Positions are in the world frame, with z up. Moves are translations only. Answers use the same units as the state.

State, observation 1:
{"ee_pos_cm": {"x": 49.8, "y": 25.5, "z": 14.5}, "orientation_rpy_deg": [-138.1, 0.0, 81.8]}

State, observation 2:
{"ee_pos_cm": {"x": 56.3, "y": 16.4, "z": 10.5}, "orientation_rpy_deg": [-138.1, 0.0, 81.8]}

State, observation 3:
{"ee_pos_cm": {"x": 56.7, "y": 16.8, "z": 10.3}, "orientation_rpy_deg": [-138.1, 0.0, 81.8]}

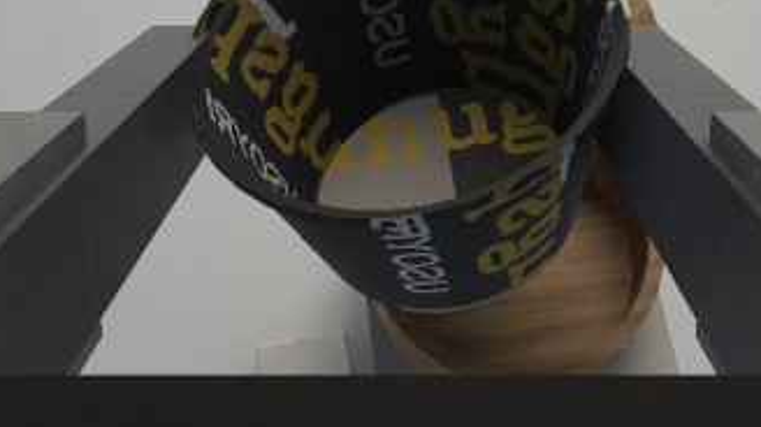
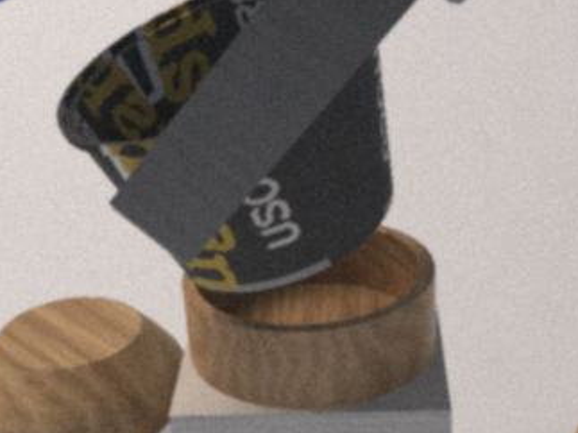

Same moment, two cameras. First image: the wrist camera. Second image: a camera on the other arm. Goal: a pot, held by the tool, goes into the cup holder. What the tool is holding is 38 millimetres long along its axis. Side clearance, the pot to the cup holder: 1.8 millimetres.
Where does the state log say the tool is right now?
{"x": 56.7, "y": 16.8, "z": 10.3}
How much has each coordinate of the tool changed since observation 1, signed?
{"x": 6.9, "y": -8.7, "z": -4.2}
